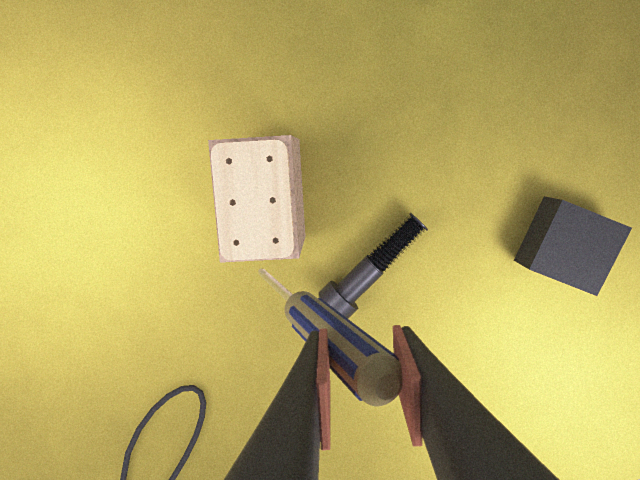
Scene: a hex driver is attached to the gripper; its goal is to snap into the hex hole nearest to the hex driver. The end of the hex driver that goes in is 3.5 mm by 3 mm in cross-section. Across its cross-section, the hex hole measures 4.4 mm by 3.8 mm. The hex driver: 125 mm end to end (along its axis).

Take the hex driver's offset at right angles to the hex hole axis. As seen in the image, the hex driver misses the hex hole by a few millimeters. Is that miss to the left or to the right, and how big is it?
To the right, 1.9 mm

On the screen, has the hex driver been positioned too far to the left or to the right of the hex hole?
It has been positioned too far to the right.

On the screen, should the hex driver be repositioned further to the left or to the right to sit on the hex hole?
It should be repositioned further to the left.

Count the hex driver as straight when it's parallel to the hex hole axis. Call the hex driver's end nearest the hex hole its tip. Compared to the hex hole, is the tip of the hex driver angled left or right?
Left.

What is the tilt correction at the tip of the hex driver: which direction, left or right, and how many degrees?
Right, 21°

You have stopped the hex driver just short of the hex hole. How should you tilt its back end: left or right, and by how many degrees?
Left, 21°
